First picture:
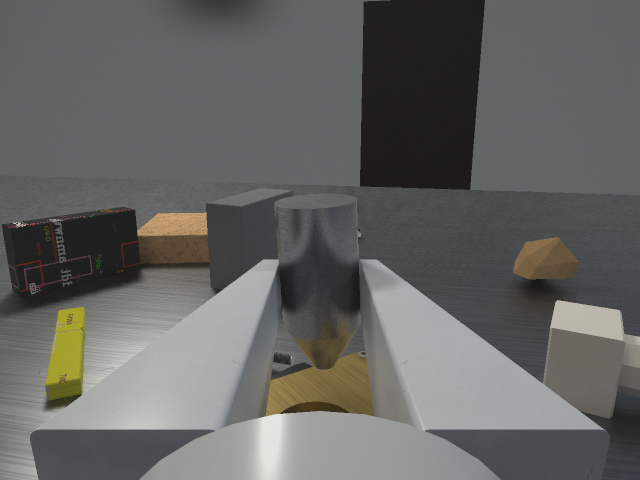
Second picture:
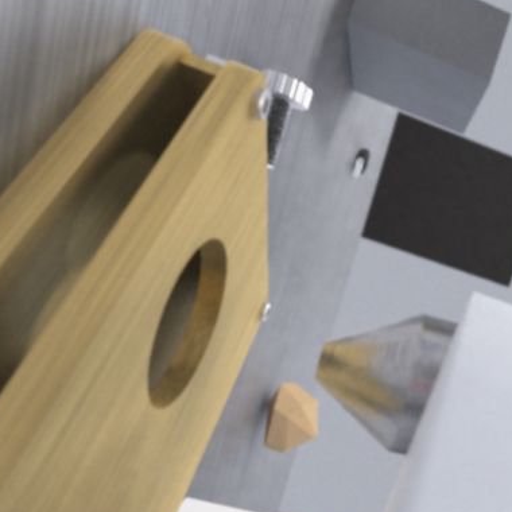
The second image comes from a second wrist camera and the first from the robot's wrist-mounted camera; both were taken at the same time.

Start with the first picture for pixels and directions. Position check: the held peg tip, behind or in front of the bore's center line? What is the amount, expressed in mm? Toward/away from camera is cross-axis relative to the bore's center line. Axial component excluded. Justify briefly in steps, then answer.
The first picture: tip at [324, 364], bore at [315, 425]
The second picture: tip at [320, 360], bore at [191, 323]
Let g be the gap along the axis, d the offset away from the first picture's camera, and s the offset to the right in the first picture
s ≈ 3.8 mm
In the first picture it looks 23.0 mm out along the axis: 0.82 g + 0.58 d - 0.01 s = 23.0
In the second picture it looks 0.0 mm across the axis (down is positive): -0.53 d + 0.85 s = 0.0
Solving: g = 23.8 mm, d = 6.1 mm
Answer: Behind, 6.1 mm
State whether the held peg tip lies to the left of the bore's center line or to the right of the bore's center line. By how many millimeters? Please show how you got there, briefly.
Tip at [324, 364], bore at [315, 425]
Gap along the axis ≈ 23.9 mm
Pushed straight in, it lands at [324, 416]
Its miss has a component of 9.3 px to the right
Scale that way ≈ 2.45 px/mm
Offset = 9.3 / 2.45 = 3.8 mm
Answer: Right, 3.8 mm
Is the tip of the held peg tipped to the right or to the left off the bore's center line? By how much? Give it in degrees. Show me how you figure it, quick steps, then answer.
Tip at [324, 364]
50 mm back along its center line: [317, 244]
If it were straight, that would be at [324, 244]
The difference has a component of 6.9 px to the left
At about 2.66 px/mm, that's 6.9 / 2.66 = 2.6 mm
Its rear end leans asin(2.6 / 50) = 3° that way, so its tip points to the right
Answer: Right, 3°
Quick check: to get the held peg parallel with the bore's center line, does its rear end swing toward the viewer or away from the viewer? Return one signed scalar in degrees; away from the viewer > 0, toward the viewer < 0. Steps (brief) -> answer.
Tip at [324, 364]
50 mm back along its center line: [317, 244]
If it were straight, that would be at [324, 244]
The difference has a component of 0.1 px toward the viewer
At about 0.7 px/mm, that's 0.1 / 0.7 = 0.1 mm
Its rear end leans asin(0.1 / 50) = 0° that way
Answer: 0
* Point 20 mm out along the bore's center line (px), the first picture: [314, 380]
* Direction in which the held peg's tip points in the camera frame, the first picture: [0.05, 0.97, 0.26]
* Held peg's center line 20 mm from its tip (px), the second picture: [413, 383]
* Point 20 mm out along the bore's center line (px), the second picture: [298, 354]
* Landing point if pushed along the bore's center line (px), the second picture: [202, 326]
